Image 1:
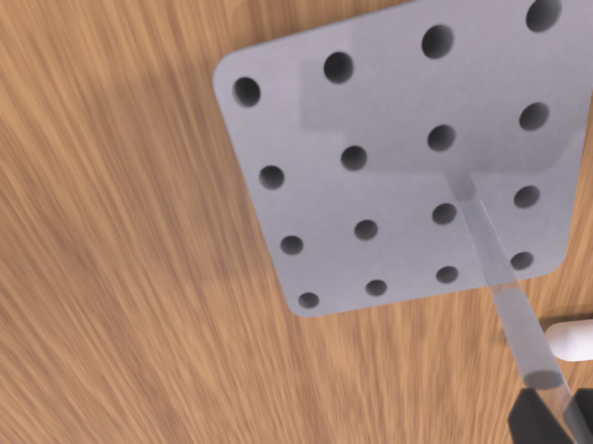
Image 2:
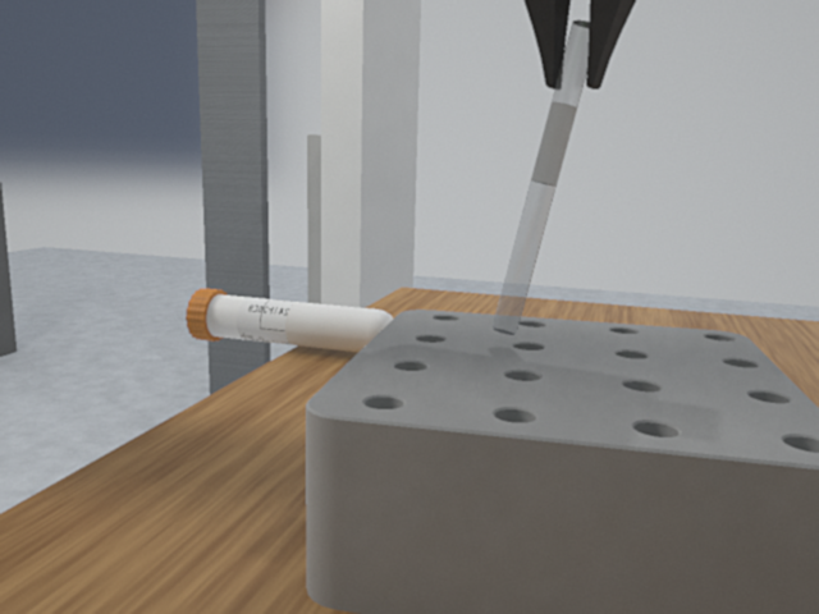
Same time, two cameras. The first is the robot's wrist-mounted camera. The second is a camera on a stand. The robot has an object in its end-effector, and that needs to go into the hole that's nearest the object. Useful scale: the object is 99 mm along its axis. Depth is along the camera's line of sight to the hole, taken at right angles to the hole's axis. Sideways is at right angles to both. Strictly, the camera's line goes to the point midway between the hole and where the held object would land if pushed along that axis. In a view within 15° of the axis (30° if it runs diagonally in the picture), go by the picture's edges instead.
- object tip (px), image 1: (470, 203)
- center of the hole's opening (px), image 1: (444, 214)
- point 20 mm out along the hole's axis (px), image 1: (464, 239)
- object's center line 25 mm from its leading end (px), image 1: (486, 243)
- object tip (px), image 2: (503, 331)
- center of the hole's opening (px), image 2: (528, 345)
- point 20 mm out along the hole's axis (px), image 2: (532, 287)
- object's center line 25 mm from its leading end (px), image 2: (523, 258)
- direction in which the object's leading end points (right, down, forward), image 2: [-0.23, 0.96, 0.16]
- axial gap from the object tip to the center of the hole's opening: 6 mm
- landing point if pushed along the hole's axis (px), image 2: (503, 348)
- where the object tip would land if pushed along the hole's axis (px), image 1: (464, 197)
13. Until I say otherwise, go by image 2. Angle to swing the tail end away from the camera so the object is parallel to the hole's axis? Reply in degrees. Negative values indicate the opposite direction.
-4
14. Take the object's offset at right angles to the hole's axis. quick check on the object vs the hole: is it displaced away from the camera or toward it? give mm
toward the camera, 6 mm
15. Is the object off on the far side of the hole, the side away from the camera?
No
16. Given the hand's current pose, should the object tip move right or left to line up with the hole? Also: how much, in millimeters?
right, 8 mm
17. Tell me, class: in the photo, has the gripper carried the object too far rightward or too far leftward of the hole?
It has carried it too far leftward.
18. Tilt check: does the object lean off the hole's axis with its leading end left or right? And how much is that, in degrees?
left, 11°
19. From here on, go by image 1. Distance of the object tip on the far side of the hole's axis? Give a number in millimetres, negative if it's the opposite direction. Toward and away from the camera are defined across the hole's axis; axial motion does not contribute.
-1
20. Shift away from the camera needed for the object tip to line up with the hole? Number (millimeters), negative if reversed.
1
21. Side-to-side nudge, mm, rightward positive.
-10 mm
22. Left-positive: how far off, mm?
-10 mm
